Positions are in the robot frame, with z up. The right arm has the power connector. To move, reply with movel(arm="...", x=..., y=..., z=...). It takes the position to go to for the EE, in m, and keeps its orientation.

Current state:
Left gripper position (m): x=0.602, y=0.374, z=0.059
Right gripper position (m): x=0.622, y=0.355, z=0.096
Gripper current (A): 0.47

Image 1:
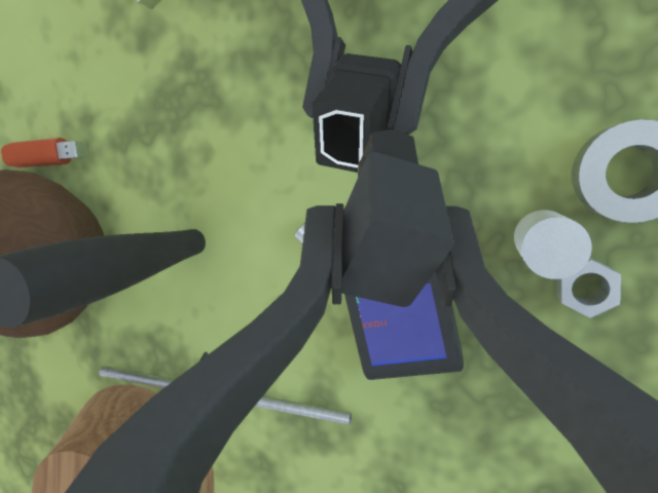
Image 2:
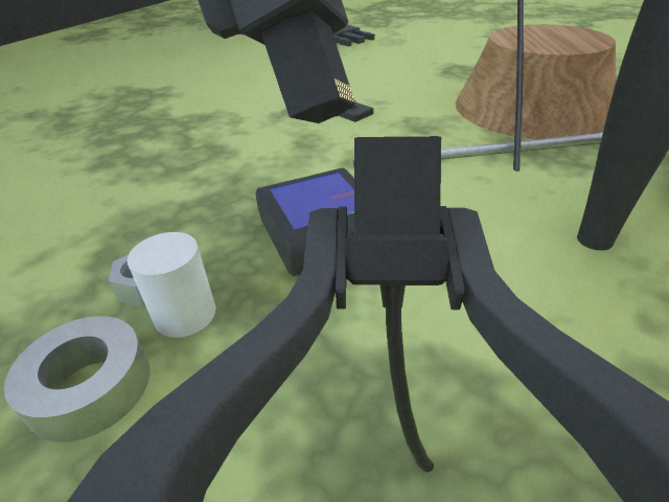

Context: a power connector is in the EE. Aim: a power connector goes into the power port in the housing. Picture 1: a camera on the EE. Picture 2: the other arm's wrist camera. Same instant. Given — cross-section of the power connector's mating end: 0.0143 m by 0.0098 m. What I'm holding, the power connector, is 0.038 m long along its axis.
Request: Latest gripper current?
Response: 0.47 A

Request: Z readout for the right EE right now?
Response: 0.096 m
